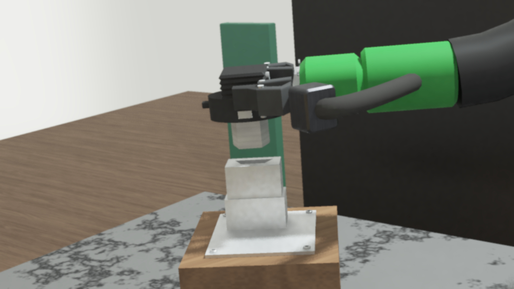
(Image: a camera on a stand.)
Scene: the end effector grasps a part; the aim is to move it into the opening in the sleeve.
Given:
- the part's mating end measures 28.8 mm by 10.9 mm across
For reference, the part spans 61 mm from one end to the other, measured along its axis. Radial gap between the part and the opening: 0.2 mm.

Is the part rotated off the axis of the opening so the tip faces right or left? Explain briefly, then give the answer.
Tip at (251, 146)
50 mm back along its center line: (244, 83)
If it were straight, that would be at (246, 82)
The difference has a component of 2.0 px left
At about 1.32 px/mm, that's 2.0 / 1.32 = 1.5 mm
Its rear end leans asin(1.5 / 50) = 2° that way, so its tip points right
So: Right
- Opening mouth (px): (253, 161)
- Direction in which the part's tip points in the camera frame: [0.10, 0.95, 0.30]
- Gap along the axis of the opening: 10.1 mm
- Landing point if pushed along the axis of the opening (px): (252, 158)
